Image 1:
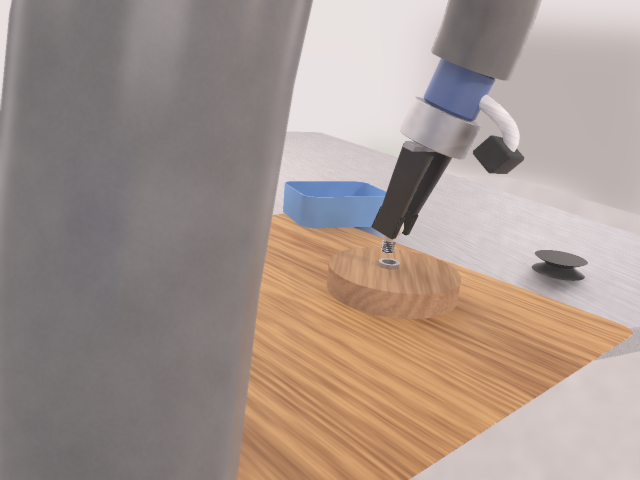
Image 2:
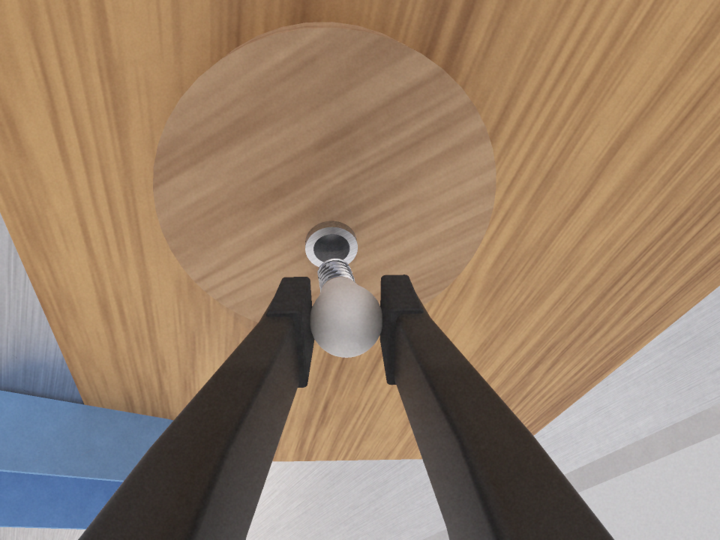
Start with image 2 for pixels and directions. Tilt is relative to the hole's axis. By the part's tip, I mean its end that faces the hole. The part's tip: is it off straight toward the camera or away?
Away, by 6°.
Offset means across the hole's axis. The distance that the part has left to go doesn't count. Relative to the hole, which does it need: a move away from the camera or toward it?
toward
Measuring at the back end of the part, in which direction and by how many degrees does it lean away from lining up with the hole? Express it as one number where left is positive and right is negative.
-5°
